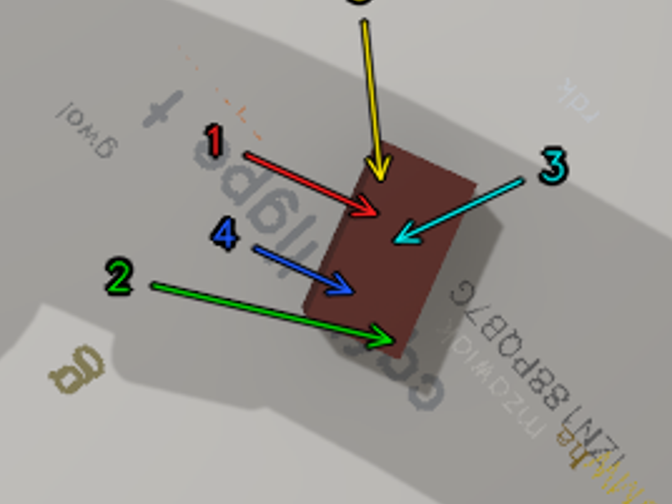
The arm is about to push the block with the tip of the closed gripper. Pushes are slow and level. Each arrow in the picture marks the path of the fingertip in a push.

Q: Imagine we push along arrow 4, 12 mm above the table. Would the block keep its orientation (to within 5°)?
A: No

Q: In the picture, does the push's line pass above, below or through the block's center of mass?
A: Below it

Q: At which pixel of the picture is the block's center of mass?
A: (387, 246)
